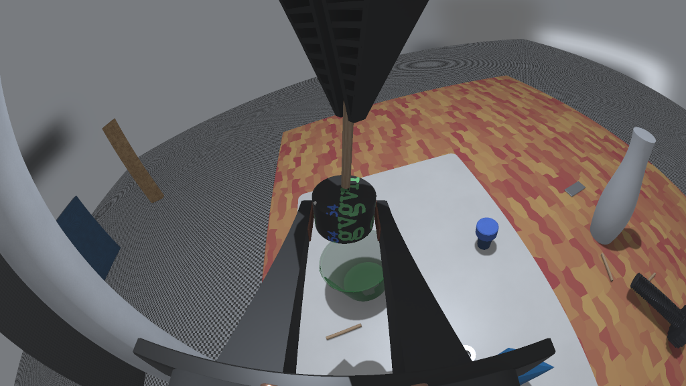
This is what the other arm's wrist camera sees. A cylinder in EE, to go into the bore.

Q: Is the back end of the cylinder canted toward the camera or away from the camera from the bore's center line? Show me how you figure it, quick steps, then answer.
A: Leading end at [345, 186]
30 mm back along its center line: [348, 125]
If it were straight, that would be at [345, 123]
The difference has a component of 1.7 px toward the camera
At about 1.1 px/mm, that's 1.7 / 1.1 = 1.5 mm
Its back end leans asin(1.5 / 30) = 3° that way, so its leading end points away from the camera
Answer: toward
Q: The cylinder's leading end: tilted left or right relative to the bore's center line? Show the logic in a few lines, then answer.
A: Leading end at [345, 186]
30 mm back along its center line: [348, 125]
If it were straight, that would be at [345, 123]
The difference has a component of 2.7 px right
At about 2.71 px/mm, that's 2.7 / 2.71 = 1.0 mm
Its back end leans asin(1.0 / 30) = 2° that way, so its leading end points left
Answer: left
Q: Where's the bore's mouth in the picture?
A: [345, 189]
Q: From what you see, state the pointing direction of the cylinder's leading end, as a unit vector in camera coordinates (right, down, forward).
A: [-0.03, 0.74, 0.67]
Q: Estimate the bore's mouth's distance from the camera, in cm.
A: 11.4 cm
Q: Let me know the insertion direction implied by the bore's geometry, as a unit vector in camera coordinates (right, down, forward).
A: [0.01, 0.78, 0.63]
